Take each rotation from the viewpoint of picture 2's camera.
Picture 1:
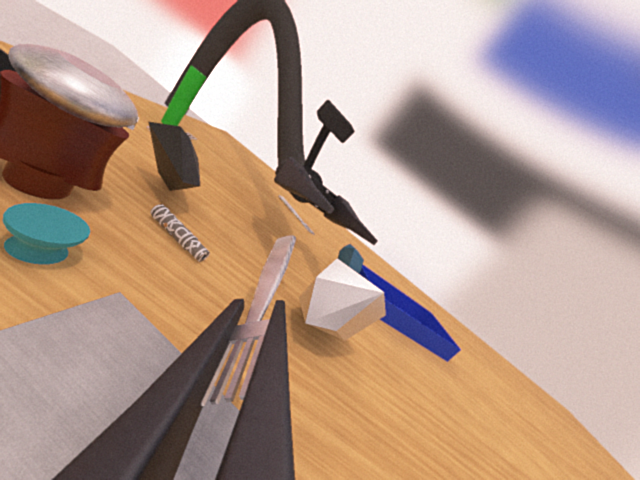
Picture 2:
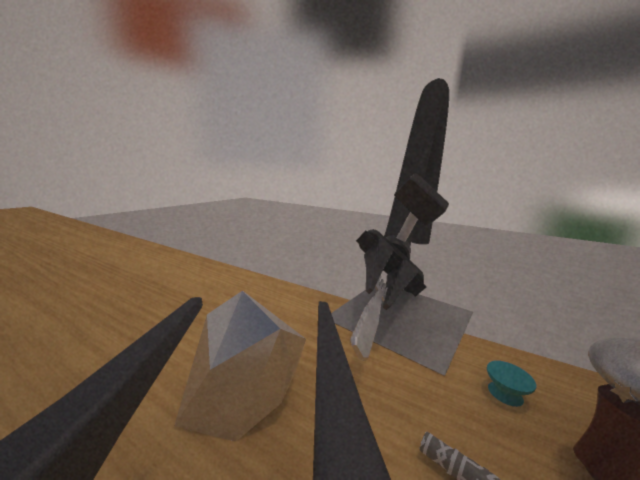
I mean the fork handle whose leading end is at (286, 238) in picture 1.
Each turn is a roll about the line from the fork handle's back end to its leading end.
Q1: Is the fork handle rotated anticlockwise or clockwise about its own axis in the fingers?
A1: clockwise
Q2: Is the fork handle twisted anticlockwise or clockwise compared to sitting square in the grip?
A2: clockwise
